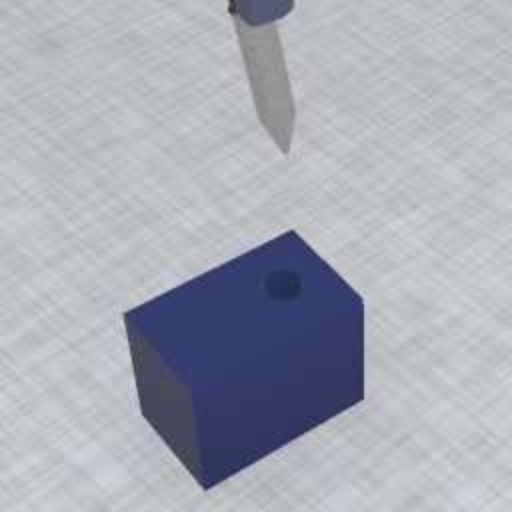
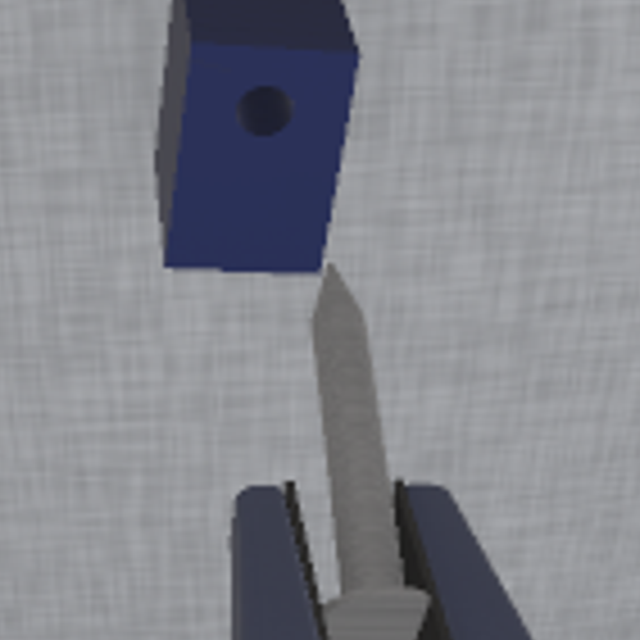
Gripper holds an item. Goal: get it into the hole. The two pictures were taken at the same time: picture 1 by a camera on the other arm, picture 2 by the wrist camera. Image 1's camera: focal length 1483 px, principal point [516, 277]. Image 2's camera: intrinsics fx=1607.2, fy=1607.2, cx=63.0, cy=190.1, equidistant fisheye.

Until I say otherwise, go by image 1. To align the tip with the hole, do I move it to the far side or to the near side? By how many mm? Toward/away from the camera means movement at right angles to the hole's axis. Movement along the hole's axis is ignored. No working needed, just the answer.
far side, 3.2 mm
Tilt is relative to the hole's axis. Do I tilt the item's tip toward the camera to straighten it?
Yes.
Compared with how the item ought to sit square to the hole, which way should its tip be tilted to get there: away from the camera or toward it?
Toward it
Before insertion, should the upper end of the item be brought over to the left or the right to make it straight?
right
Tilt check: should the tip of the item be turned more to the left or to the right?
left
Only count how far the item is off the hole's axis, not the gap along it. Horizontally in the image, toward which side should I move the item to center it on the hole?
The left.
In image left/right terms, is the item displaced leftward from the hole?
No
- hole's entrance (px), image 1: [282, 284]
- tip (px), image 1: [286, 153]
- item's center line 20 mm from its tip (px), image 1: [262, 54]
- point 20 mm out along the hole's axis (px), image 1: [277, 199]
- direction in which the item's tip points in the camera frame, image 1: [0.05, 0.64, 0.77]
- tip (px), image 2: [330, 266]
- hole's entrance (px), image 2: [264, 111]
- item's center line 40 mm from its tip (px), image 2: [369, 568]
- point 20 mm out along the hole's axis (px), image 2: [283, 200]
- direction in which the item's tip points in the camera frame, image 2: [0.03, -0.65, 0.76]
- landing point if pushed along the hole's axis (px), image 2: [293, 113]
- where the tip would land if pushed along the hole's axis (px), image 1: [294, 297]
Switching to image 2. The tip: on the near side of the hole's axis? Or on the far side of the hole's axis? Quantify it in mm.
far side, 1.2 mm
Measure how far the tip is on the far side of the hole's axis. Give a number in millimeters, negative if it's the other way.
1.2
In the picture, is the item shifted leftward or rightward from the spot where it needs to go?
It's shifted rightward.
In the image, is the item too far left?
No
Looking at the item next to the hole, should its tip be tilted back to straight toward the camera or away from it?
Its tip should be tilted back away from the camera.
